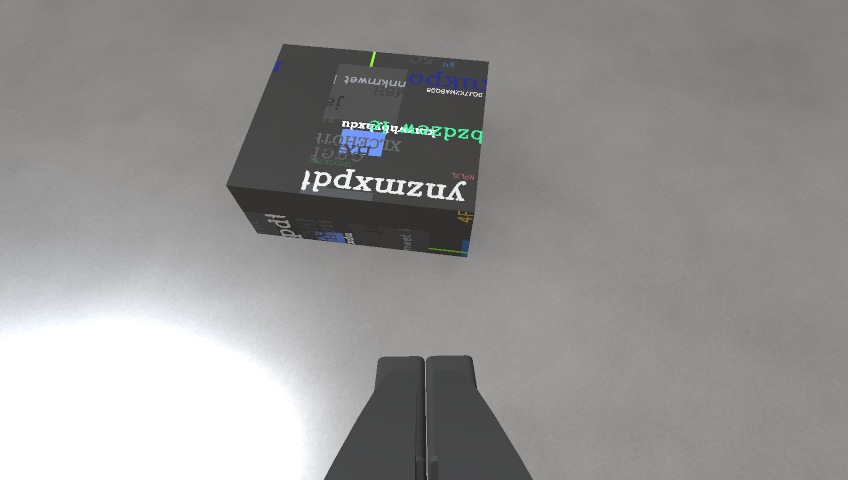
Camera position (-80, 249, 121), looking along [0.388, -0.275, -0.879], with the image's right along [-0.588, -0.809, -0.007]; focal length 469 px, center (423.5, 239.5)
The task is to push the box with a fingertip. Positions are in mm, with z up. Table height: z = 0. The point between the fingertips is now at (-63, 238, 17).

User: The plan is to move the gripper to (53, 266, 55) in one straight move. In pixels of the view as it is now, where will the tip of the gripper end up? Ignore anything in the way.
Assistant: (18, 1)

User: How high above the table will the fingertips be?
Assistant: 55 mm

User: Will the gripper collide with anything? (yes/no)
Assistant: no
